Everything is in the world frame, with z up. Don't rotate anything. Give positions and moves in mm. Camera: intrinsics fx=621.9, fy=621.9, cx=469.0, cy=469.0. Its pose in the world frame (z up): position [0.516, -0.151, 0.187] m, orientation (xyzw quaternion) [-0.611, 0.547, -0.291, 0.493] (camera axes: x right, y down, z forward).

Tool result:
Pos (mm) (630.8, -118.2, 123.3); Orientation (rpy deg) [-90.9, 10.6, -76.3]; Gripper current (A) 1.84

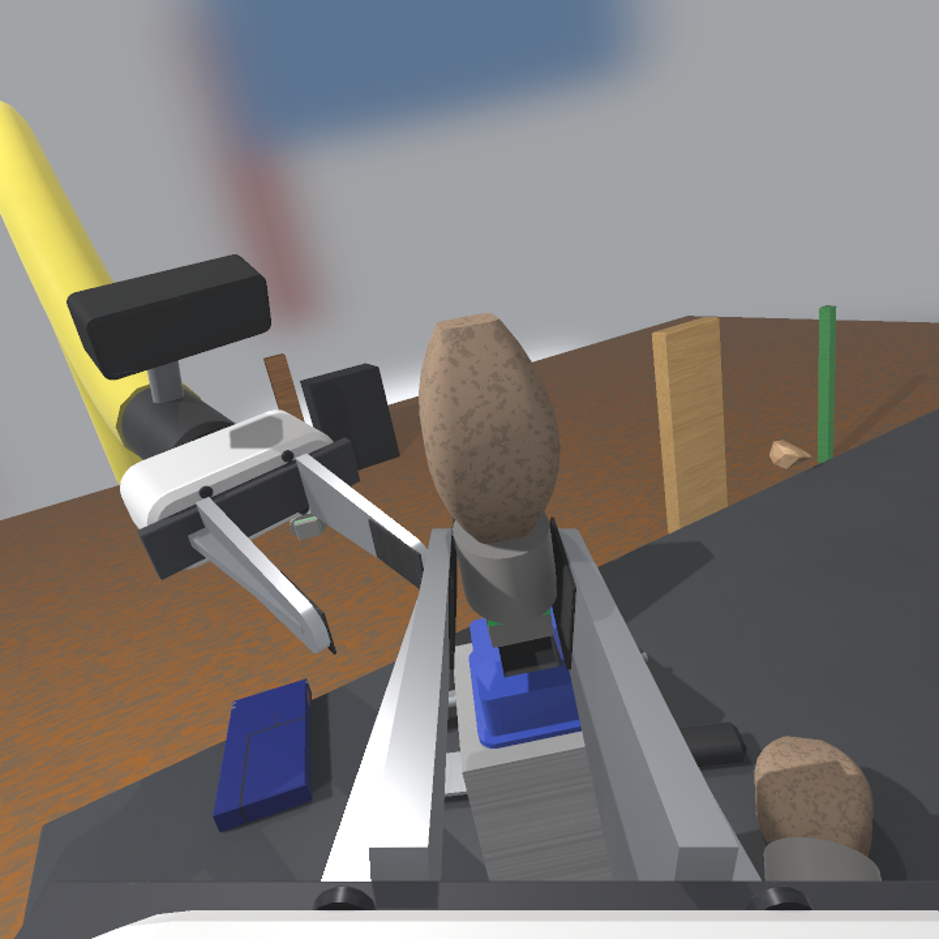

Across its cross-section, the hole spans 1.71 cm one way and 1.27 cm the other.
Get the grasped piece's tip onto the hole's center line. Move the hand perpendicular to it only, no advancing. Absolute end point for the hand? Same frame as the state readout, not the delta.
(635.2, -118.4, 123.3)

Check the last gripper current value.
1.84 A
